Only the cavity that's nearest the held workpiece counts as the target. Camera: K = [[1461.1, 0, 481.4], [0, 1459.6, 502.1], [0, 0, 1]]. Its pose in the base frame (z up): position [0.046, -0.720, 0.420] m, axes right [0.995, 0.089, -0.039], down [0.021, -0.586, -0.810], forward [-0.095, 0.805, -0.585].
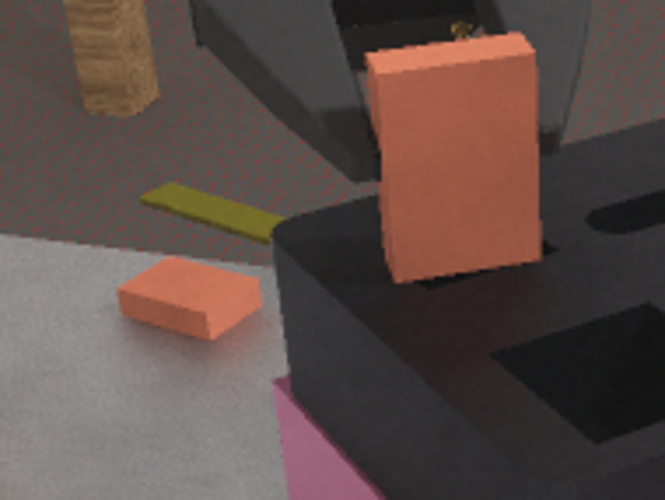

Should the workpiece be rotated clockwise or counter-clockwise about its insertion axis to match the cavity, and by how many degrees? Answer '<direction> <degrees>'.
counter-clockwise 16
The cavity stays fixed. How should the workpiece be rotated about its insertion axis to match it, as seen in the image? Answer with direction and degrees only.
counterclockwise 16 degrees
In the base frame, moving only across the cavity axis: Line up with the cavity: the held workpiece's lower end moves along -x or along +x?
+x
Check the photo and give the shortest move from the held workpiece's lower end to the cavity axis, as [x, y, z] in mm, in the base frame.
[4.1, 1.1, 0.0]
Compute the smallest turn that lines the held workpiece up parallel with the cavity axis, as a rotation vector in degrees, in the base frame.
[-2, 0, 0]
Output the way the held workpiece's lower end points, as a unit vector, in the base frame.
[0.00, 0.03, -1.00]
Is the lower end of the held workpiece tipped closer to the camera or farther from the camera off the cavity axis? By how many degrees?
Farther, 2°
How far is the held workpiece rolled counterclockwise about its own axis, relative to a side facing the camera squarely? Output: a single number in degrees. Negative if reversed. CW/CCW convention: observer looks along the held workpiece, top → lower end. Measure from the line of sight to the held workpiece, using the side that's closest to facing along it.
12
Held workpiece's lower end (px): (462, 259)
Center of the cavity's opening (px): (480, 259)
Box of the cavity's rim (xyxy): [400, 230, 559, 290]
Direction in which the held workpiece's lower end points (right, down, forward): [0.04, 0.79, 0.61]
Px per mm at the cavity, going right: 4.3
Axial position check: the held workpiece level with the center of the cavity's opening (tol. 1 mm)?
Yes
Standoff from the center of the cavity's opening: 1 mm
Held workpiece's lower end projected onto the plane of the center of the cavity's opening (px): (462, 261)
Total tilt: 2°
